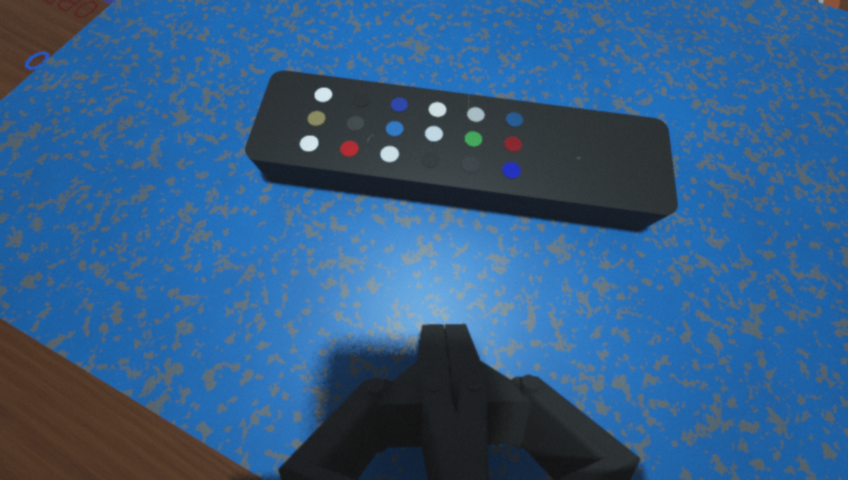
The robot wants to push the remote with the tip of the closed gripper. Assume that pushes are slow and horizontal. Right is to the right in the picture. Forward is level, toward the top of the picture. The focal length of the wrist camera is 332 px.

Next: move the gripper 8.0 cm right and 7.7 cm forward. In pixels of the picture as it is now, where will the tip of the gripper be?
(626, 155)

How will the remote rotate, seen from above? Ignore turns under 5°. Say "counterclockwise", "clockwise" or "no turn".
counterclockwise

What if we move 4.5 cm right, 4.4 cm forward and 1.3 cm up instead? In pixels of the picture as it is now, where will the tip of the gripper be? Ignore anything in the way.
(569, 212)

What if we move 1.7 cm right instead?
(491, 344)
